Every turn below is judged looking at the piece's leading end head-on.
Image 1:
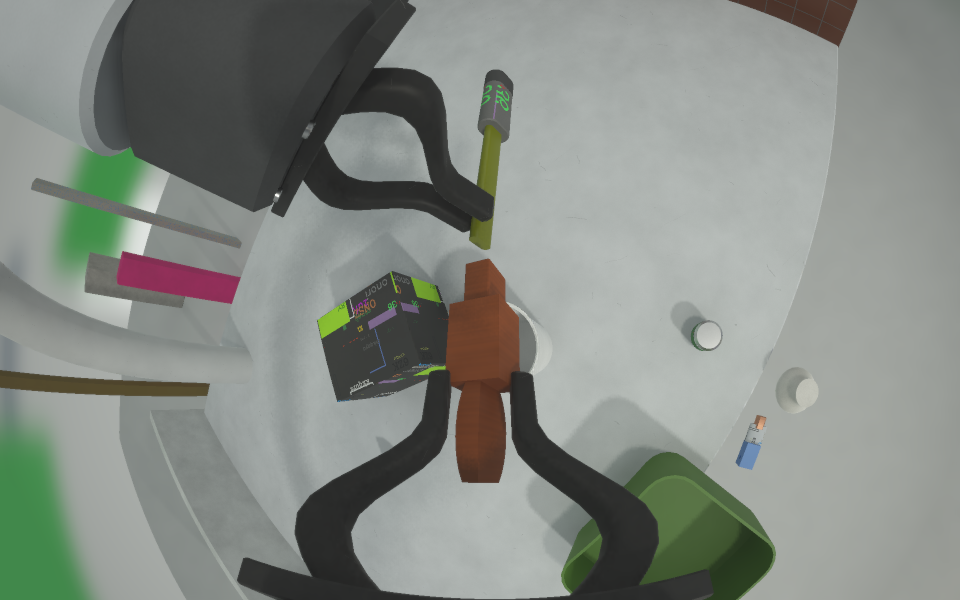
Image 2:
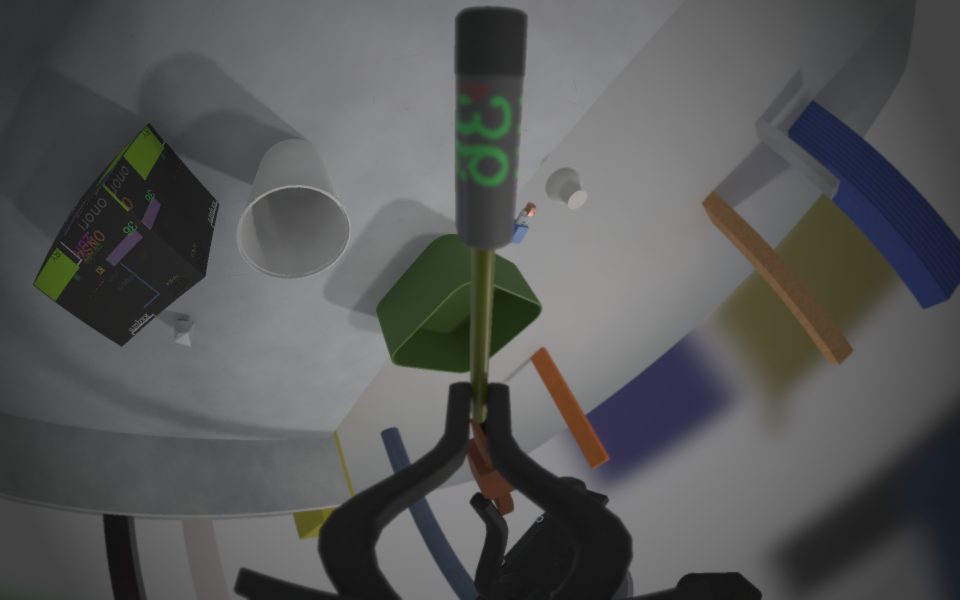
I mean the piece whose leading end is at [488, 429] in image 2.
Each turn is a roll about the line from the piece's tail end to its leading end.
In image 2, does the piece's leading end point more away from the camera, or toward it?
toward
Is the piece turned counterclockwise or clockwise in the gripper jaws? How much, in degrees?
clockwise, 25 deg
